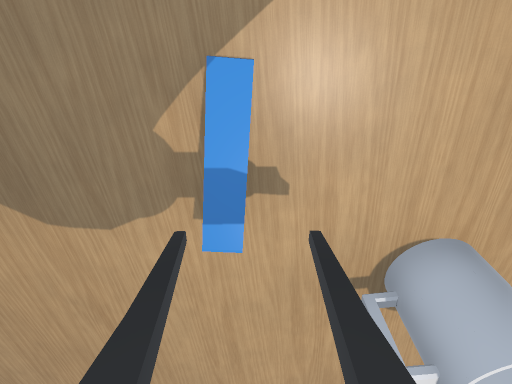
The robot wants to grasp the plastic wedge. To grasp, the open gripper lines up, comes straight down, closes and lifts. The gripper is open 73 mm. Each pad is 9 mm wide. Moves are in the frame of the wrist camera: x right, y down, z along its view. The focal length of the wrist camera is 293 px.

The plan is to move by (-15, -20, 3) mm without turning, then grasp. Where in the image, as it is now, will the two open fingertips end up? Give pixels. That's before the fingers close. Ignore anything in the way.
(161, 201) and (282, 201)

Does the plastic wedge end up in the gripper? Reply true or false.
false
